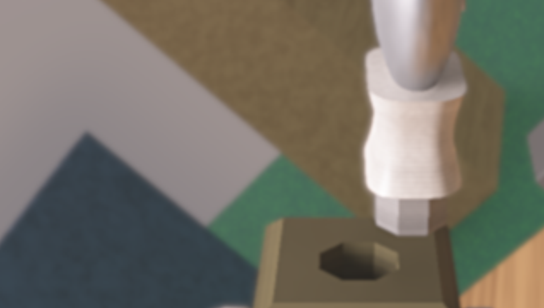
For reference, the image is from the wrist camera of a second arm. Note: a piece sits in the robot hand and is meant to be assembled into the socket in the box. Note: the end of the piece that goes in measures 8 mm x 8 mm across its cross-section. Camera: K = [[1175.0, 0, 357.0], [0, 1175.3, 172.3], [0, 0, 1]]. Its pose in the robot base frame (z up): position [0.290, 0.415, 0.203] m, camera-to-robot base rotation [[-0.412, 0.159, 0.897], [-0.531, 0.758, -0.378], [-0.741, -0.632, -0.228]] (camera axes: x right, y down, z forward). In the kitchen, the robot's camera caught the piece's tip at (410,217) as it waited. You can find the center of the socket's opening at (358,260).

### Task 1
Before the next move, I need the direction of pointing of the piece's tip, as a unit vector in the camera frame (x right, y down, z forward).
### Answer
[0.00, 0.88, 0.47]
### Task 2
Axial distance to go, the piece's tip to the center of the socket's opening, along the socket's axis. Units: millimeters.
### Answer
5.8 mm
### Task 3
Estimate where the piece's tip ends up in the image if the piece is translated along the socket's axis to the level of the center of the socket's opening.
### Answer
(409,262)
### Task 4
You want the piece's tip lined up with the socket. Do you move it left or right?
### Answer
Left
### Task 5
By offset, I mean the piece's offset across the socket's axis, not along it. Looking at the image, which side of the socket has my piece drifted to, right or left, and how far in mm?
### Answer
Right, 6.0 mm
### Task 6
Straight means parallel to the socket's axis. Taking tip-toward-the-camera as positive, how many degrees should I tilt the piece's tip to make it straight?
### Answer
4 degrees
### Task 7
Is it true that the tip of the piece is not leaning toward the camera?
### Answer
Yes
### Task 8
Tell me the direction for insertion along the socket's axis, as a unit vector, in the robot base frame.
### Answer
[0.52, 0.53, -0.67]
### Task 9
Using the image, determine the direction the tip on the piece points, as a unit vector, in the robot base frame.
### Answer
[0.57, 0.49, -0.66]
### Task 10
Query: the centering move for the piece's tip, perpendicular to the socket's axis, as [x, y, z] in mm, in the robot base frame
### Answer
[2.7, 3.0, 4.5]
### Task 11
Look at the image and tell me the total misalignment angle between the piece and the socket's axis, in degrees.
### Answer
4°
